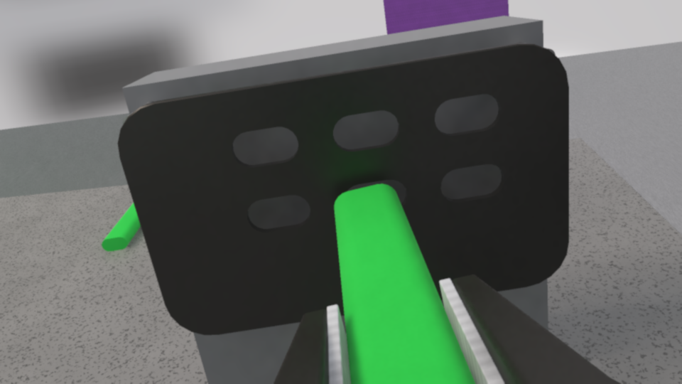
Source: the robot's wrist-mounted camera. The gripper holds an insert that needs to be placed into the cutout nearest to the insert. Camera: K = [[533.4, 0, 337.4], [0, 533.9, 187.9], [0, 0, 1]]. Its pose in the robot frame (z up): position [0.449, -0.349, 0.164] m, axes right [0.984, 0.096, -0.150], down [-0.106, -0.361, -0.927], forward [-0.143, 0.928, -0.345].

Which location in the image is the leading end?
[366, 204]
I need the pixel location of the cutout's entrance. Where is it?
[375, 198]
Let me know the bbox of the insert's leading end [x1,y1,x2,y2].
[334, 184, 397, 223]
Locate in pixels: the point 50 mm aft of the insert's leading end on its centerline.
[387, 288]
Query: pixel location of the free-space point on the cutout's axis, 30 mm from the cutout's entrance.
[387, 239]
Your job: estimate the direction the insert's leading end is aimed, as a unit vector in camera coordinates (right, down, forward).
[-0.04, -0.34, 0.94]
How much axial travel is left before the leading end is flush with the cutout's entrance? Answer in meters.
0.006 m
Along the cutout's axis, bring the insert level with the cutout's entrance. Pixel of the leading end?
[364, 196]
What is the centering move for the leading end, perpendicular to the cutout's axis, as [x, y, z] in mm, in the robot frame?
[3.4, 0.5, -1.3]
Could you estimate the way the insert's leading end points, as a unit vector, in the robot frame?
[-0.14, 0.99, 0.00]
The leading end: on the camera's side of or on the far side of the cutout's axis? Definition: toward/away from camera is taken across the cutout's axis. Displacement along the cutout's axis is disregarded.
camera's side
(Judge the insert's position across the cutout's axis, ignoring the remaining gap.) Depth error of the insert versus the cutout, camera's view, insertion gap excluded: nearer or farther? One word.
nearer
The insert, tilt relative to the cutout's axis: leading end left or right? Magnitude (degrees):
0.0°
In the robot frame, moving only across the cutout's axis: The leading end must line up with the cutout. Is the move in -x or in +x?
+x
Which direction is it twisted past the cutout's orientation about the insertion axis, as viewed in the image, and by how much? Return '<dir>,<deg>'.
counterclockwise,4.8
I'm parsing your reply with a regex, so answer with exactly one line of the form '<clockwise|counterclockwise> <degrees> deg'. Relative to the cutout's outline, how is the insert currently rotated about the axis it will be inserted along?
counterclockwise 4.8 deg
